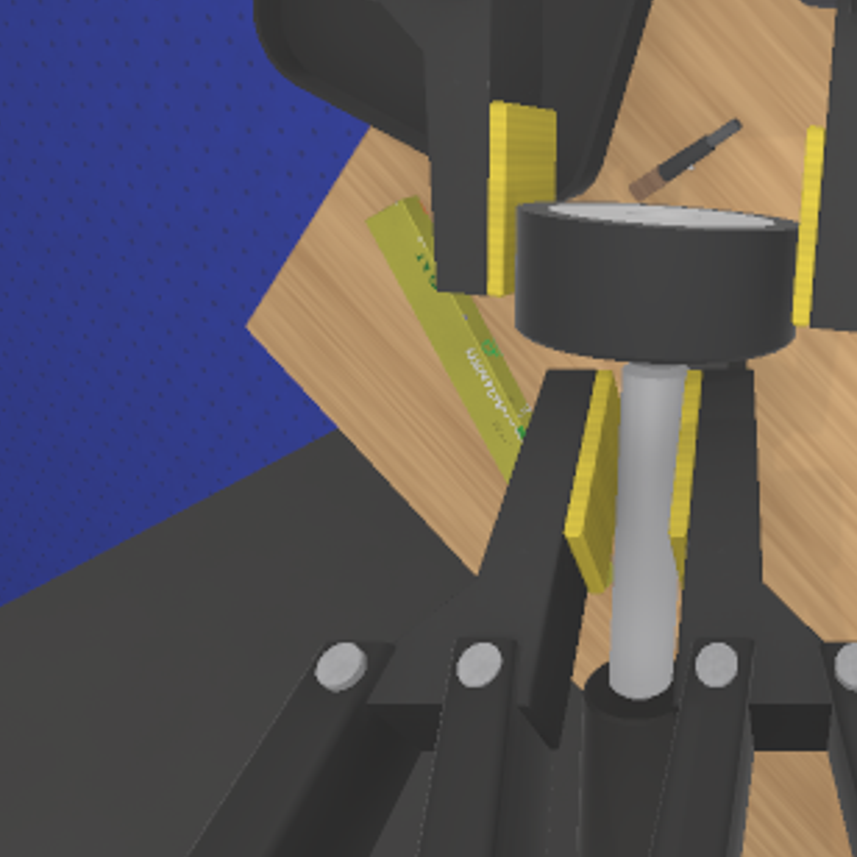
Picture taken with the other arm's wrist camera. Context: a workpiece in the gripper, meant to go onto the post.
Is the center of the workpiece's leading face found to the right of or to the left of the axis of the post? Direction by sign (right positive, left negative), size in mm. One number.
0

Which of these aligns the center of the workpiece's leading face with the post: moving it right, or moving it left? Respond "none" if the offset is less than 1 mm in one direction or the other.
none

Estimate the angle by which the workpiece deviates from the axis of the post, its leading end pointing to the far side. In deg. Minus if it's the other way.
0

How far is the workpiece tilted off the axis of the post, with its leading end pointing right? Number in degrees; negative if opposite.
0
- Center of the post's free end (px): (656, 361)
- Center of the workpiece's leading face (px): (658, 329)
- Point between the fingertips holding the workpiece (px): (661, 301)
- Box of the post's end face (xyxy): [631, 355, 682, 368]
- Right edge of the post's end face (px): (682, 362)
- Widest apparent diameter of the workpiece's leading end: 281 px
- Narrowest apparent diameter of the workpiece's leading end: 62 px
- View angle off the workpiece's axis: 77°
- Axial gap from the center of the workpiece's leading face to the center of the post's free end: 5 mm
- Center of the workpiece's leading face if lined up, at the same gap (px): (658, 330)
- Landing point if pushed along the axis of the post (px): (657, 361)
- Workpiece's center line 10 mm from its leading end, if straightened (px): (662, 262)
